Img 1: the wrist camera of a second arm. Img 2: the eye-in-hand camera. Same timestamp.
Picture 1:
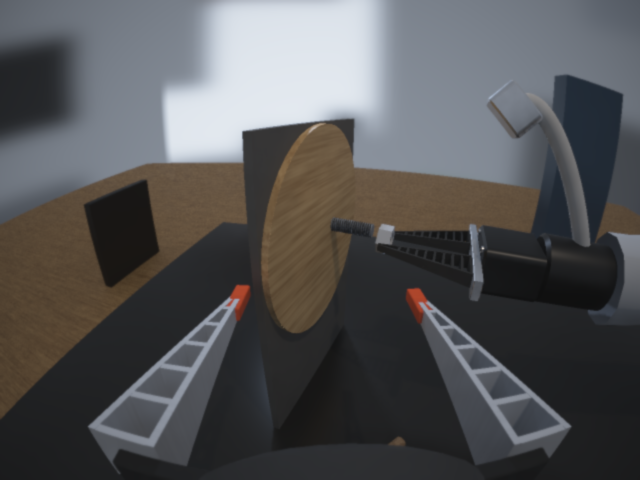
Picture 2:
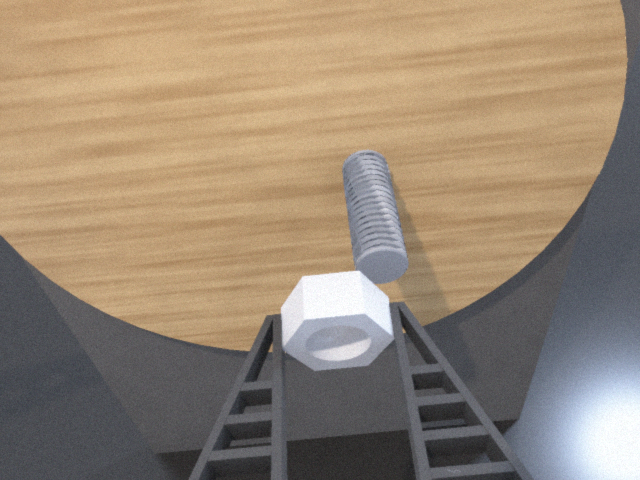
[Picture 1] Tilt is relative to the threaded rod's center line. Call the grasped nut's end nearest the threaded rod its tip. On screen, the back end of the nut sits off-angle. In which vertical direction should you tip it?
Up
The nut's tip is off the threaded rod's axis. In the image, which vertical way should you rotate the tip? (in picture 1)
Down
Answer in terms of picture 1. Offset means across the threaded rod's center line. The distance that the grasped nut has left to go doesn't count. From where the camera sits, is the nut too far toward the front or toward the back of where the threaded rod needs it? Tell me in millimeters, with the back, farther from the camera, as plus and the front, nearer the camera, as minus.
-10 mm
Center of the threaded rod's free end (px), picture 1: (372, 230)
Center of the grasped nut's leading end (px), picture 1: (378, 237)
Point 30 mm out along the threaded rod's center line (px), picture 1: (409, 237)
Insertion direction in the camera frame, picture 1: [-0.92, -0.17, 0.35]
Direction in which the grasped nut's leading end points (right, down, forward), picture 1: [-0.92, -0.22, 0.33]
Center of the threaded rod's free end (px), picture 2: (382, 267)
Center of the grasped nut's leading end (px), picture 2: (334, 301)
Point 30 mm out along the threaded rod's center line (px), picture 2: (403, 392)
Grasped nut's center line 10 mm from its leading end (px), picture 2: (338, 343)
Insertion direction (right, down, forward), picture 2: [-0.06, -0.71, 0.70]
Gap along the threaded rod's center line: 8 mm
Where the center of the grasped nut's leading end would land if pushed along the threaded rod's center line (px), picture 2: (331, 273)
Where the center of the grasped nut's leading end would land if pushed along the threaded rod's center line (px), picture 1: (369, 236)
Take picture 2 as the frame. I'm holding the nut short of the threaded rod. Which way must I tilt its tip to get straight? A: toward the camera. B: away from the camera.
B
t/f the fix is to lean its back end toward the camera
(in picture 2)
true
